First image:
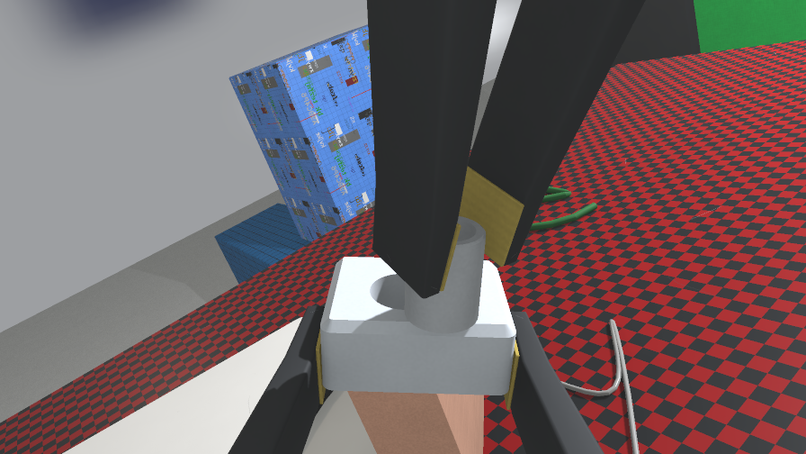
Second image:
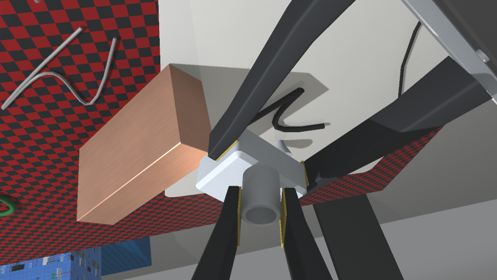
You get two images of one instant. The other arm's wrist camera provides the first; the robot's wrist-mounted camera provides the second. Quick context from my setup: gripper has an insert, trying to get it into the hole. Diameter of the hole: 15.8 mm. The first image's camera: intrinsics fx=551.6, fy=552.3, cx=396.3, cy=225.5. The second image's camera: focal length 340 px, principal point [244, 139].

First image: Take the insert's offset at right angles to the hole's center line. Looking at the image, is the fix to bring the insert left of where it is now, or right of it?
The fix is to bring it left.

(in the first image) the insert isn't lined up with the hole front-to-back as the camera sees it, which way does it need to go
back, away from the camera
